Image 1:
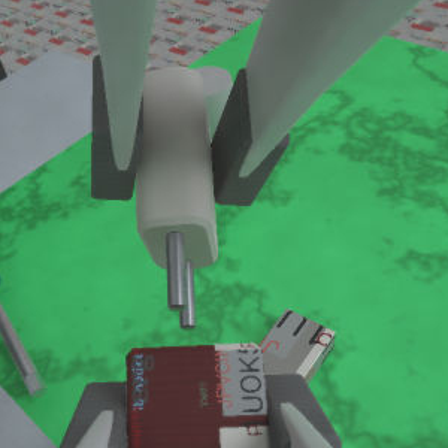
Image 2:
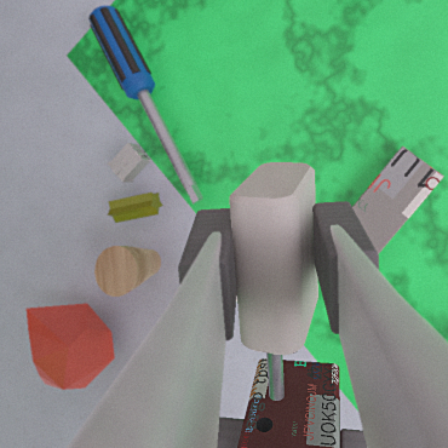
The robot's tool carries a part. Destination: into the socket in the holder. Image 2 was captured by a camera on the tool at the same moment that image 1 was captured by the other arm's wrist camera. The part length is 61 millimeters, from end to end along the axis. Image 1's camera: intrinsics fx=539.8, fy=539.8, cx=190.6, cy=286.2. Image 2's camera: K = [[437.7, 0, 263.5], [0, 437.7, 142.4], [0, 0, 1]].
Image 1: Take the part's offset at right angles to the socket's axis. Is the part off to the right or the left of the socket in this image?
The right

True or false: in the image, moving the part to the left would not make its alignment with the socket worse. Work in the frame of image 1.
True

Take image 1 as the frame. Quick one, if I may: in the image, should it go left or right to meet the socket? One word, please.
left
